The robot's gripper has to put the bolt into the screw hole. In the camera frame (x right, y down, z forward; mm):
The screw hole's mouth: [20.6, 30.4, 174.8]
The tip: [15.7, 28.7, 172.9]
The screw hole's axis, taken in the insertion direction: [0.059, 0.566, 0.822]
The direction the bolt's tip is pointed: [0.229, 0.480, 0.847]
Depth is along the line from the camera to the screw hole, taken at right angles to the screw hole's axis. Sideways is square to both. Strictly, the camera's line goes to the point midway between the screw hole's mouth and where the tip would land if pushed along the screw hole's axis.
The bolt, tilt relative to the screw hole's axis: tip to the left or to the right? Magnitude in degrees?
9 degrees right

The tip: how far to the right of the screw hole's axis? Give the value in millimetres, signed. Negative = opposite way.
-4.8

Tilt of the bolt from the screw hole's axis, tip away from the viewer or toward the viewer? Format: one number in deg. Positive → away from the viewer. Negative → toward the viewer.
6
